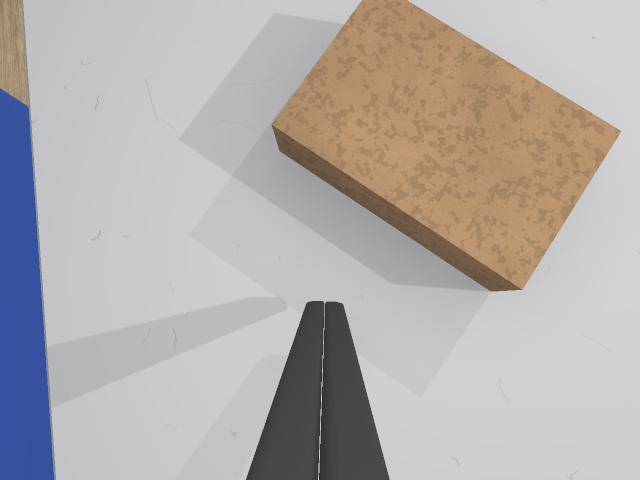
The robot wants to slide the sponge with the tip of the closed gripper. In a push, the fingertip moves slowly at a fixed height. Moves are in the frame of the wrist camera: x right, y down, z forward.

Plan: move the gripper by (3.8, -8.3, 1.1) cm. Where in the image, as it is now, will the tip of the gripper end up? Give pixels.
(418, 95)

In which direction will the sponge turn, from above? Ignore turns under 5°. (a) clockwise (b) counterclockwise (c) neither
a

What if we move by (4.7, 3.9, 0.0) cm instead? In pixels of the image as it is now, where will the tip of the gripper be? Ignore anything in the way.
(449, 409)

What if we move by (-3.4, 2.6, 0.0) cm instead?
(234, 374)
